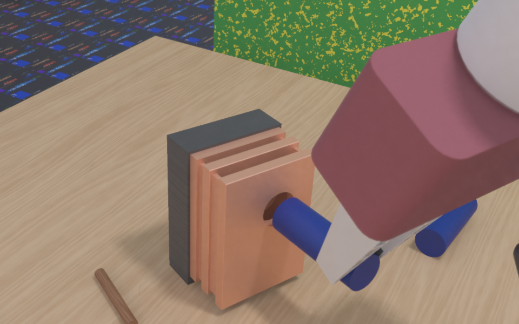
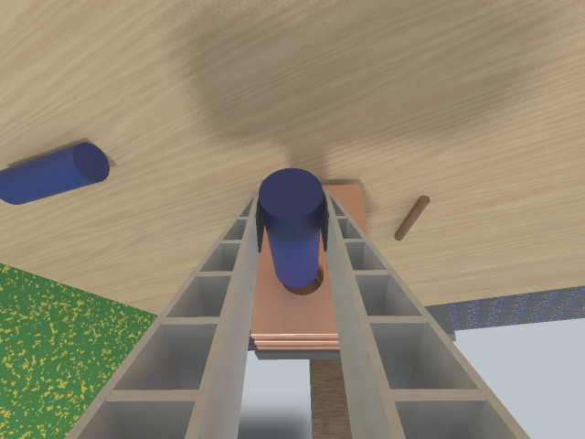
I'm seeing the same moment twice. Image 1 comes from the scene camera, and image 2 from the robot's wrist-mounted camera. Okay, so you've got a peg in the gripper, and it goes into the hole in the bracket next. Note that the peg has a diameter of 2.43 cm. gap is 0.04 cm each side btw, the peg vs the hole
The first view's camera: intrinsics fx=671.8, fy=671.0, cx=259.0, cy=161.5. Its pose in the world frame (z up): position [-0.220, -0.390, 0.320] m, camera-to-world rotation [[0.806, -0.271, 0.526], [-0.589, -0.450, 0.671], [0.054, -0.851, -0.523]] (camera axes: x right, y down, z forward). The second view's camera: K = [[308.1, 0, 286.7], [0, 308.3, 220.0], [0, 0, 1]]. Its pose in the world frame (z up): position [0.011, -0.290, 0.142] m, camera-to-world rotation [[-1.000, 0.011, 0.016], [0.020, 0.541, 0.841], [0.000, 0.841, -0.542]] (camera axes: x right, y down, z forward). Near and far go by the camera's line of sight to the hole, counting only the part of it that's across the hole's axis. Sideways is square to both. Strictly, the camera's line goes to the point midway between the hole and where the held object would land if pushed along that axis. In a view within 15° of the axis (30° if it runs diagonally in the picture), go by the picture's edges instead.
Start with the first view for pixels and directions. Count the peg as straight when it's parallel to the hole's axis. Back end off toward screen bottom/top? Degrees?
Toward screen top, 2°

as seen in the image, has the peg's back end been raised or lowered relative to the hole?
it's been raised.

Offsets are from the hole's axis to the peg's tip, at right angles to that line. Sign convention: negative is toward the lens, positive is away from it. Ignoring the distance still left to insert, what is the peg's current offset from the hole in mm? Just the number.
4

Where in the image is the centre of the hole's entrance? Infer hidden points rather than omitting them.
(279, 209)

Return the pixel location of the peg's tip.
(287, 214)

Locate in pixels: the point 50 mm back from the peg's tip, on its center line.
(342, 255)

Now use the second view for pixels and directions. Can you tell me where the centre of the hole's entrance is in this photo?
(301, 273)

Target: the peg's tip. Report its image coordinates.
(296, 267)

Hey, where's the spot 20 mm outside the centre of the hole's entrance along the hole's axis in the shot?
(302, 258)

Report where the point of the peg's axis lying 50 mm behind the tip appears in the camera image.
(292, 219)

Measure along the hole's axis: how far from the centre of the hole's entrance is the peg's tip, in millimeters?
5 mm

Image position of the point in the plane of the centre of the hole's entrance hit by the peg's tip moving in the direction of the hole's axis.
(296, 270)

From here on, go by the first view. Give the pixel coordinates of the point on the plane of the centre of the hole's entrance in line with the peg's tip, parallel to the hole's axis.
(282, 210)

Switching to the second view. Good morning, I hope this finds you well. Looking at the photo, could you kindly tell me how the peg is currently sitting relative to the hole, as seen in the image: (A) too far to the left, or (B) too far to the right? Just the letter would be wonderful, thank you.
A

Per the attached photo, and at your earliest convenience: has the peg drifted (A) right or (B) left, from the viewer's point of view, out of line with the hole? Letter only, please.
B

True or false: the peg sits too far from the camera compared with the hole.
True

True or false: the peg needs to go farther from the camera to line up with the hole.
False
